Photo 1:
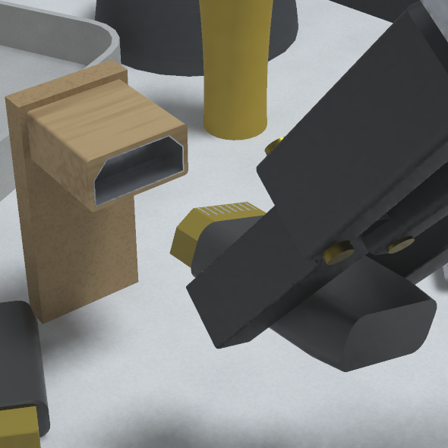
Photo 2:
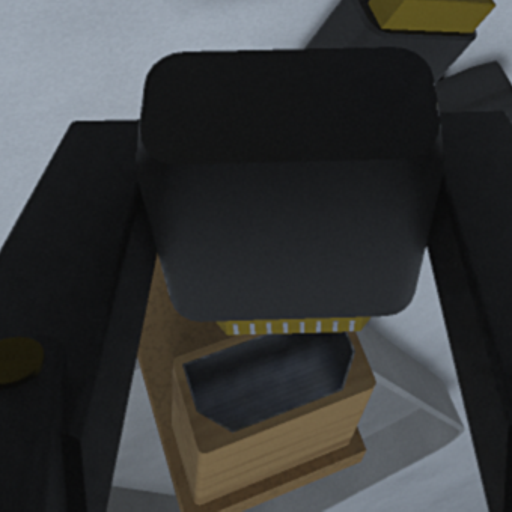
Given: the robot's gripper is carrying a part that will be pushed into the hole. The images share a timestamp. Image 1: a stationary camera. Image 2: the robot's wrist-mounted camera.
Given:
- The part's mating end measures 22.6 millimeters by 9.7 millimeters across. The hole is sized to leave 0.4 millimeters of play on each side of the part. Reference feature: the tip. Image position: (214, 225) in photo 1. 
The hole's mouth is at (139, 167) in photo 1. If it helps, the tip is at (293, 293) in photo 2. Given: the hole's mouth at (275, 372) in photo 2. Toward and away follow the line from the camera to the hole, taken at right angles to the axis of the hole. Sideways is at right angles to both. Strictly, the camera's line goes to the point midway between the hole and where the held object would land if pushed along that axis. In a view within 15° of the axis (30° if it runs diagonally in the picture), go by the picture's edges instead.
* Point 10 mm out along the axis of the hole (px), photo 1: (165, 187)
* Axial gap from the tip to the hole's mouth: 27.5 mm
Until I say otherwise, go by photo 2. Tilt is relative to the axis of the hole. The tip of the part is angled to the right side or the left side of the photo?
It is angled to the right side.
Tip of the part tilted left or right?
Right
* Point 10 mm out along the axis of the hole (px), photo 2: (281, 346)
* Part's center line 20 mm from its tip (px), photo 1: (285, 270)
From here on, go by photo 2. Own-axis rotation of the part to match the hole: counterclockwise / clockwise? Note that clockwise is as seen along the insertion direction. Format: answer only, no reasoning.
Counterclockwise
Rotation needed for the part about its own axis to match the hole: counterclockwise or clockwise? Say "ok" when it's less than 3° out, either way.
Counterclockwise
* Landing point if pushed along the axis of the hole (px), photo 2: (274, 372)
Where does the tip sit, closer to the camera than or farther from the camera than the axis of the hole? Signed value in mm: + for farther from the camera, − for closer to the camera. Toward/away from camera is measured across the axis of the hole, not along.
0.0
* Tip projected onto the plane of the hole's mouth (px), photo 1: (139, 168)
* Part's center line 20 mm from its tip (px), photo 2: (292, 224)
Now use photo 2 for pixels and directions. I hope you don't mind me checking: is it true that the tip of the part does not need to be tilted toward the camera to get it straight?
No
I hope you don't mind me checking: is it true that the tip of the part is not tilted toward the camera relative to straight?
Yes
